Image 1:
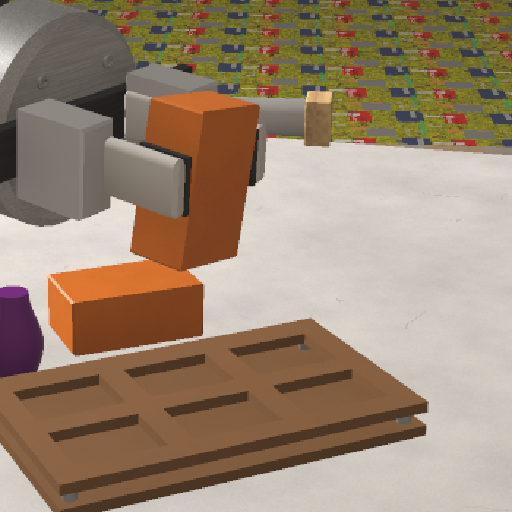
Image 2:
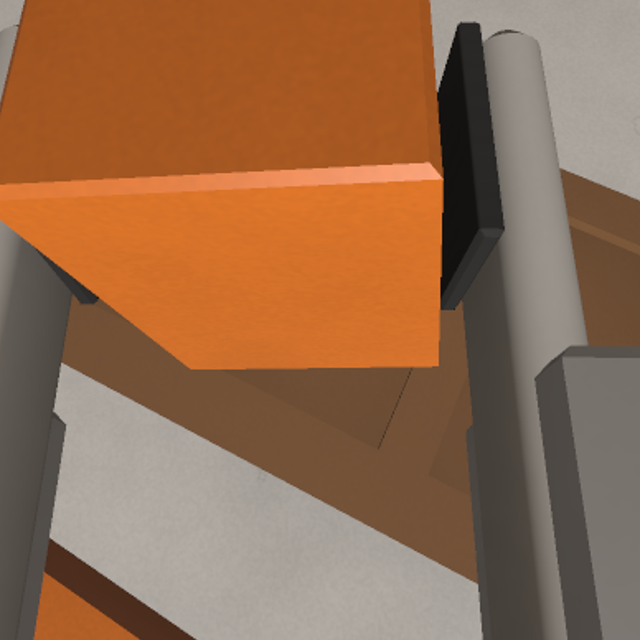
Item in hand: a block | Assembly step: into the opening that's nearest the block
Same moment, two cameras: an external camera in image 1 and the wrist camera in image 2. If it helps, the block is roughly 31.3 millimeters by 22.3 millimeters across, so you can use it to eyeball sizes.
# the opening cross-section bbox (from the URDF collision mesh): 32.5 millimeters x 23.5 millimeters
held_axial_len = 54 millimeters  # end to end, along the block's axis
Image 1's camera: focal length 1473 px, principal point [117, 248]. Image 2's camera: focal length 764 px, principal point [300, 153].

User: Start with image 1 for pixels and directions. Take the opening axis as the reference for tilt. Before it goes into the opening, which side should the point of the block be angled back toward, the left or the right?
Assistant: It should be angled back toward the right.

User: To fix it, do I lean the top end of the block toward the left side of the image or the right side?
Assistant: Left side
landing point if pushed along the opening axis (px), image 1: [182, 373]

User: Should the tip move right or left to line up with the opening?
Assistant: left

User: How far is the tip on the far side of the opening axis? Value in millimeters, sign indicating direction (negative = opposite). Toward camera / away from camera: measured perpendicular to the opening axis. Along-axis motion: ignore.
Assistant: 1
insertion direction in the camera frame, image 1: [0.01, 0.93, 0.36]
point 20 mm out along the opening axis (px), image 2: [324, 325]

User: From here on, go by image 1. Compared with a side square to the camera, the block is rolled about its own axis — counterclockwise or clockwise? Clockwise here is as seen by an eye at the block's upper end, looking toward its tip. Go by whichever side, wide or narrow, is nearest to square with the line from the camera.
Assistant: clockwise
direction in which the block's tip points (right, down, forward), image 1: [-0.12, 0.95, 0.30]

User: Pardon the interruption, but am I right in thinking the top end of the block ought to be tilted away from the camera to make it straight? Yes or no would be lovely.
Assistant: No
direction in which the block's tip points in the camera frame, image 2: [0.15, 0.46, 0.87]
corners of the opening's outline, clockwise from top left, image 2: [274, 257], [428, 329], [378, 449], [217, 367]
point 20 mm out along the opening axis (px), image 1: [179, 322]
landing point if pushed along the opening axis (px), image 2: [315, 346]
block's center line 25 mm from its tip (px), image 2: [281, 209]
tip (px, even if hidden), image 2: [313, 284]
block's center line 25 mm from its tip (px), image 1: [193, 185]
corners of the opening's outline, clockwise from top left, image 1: [123, 369], [205, 353], [235, 379], [151, 397]
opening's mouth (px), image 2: [323, 348]
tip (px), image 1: [183, 255]

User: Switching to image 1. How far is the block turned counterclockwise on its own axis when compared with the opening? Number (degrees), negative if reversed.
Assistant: 25.1
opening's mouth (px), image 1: [179, 374]
